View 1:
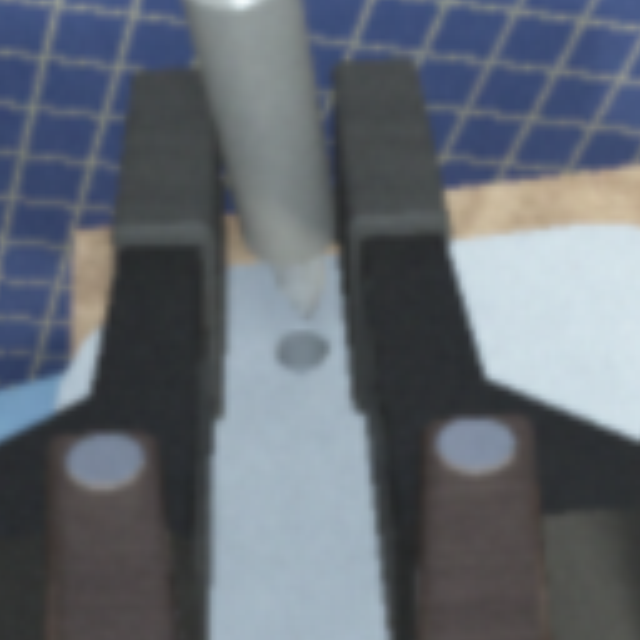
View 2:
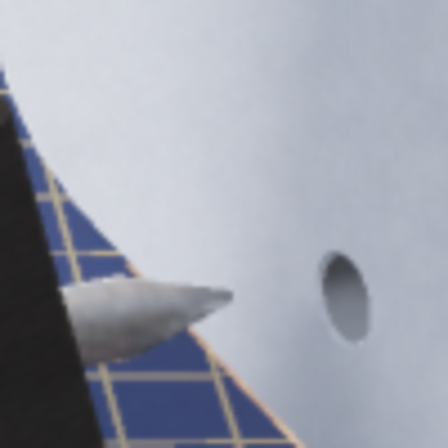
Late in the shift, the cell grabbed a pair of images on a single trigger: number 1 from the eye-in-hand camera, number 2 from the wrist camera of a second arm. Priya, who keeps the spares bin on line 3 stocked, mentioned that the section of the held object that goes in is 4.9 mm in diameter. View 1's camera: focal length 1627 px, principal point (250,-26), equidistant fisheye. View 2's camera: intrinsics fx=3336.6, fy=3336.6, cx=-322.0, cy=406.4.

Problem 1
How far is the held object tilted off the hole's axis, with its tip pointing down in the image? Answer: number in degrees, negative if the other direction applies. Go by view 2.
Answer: +1
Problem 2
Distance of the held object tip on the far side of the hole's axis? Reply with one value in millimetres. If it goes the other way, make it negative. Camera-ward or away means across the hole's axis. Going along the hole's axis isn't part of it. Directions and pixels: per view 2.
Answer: +0.1
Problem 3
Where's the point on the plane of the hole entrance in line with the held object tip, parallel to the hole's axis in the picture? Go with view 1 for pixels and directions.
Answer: (313,356)
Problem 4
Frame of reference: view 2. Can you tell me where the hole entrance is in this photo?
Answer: (342,300)
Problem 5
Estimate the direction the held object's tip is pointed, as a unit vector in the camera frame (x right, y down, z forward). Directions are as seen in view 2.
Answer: [0.90, -0.18, 0.40]
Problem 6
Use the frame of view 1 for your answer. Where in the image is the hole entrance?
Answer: (301,348)
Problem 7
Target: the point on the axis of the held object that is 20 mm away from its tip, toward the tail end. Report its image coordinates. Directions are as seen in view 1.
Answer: (286,207)
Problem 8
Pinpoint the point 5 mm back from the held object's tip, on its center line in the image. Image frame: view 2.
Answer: (160,310)
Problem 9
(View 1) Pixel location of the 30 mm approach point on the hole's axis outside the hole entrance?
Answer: (280,167)
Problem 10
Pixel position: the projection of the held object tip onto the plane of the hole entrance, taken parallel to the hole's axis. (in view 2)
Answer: (335,273)
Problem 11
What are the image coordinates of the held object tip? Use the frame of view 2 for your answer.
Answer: (230,296)
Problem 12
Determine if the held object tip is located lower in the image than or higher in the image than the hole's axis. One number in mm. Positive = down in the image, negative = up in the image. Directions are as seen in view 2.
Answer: -1.7
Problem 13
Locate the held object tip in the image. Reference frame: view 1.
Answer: (309,317)
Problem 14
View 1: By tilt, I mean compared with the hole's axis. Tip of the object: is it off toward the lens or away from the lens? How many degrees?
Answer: Away from the lens, 4°
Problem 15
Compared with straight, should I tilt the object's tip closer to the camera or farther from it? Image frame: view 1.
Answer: Closer to the camera.
